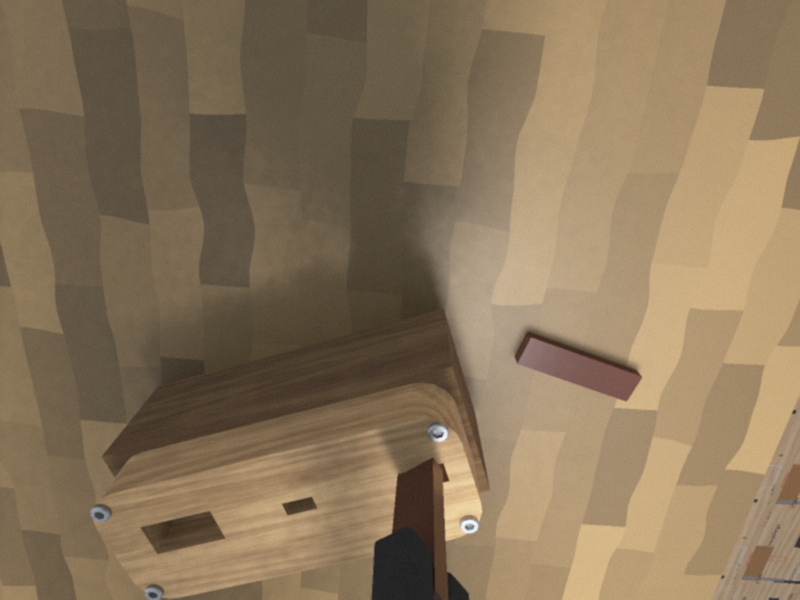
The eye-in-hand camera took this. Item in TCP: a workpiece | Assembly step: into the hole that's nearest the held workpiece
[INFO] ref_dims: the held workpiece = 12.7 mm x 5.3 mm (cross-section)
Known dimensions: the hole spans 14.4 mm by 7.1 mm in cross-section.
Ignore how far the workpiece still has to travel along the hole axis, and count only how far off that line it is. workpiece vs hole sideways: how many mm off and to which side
1.1 mm, left
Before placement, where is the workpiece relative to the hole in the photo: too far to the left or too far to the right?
It's too far to the left.
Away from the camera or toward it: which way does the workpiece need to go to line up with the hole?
away
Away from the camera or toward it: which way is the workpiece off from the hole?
toward
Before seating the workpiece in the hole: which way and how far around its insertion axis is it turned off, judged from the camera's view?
counterclockwise 16°
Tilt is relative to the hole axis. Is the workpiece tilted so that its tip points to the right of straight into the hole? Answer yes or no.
yes
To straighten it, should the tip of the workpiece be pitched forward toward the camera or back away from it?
The tip should be pitched forward toward the camera.
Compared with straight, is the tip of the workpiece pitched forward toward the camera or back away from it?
The tip is pitched back away from the camera.
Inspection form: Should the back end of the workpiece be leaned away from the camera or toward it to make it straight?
The back end should be leaned 7° away from the camera.
